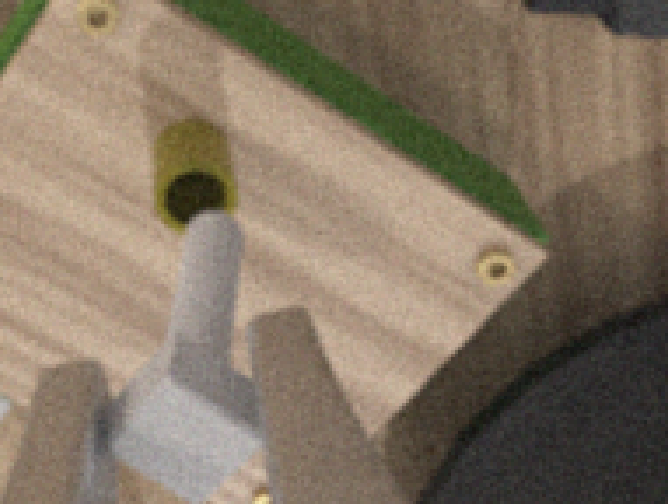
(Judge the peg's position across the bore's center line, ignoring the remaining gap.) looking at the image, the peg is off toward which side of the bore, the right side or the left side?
the right side
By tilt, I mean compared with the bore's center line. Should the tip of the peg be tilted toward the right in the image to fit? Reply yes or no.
no
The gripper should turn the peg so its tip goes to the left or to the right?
So the tip goes to the left.
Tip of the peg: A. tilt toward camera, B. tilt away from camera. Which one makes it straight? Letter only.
B
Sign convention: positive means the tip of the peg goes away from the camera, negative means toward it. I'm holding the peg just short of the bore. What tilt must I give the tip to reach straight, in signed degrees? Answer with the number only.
1.7
